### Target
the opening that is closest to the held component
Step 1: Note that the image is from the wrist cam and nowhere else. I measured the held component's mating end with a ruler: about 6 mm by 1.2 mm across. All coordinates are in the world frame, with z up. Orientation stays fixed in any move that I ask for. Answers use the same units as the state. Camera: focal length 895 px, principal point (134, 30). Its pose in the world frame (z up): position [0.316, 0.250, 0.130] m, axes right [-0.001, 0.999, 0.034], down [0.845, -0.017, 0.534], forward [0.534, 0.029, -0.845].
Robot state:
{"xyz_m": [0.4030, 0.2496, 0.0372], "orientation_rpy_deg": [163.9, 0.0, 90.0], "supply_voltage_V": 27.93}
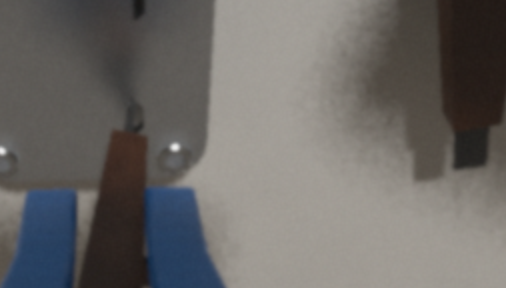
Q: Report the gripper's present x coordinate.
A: 0.4030 m
